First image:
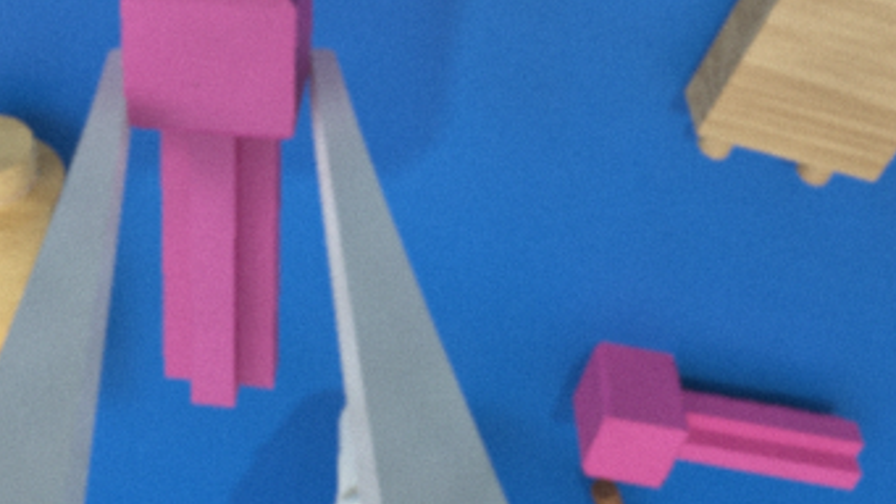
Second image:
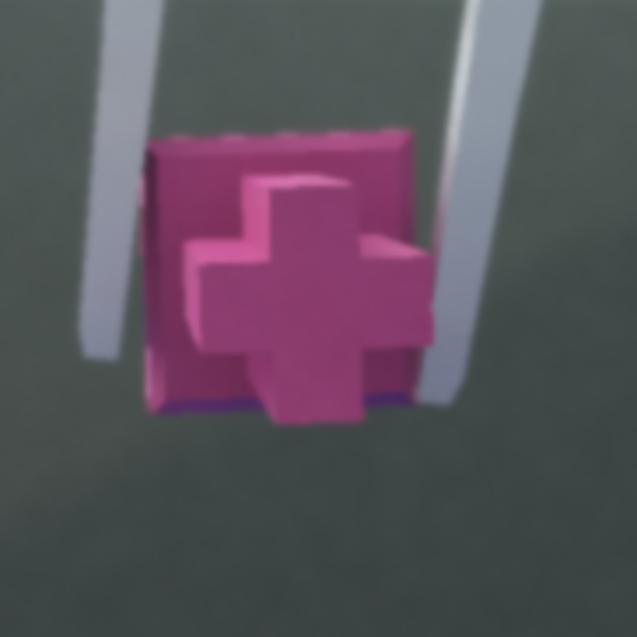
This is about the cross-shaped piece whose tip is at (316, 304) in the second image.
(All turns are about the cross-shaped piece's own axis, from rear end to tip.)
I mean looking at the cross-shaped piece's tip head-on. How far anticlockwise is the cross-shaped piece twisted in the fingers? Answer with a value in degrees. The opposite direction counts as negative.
10

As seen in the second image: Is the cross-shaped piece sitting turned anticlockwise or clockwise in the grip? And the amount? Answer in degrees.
anticlockwise, 10°
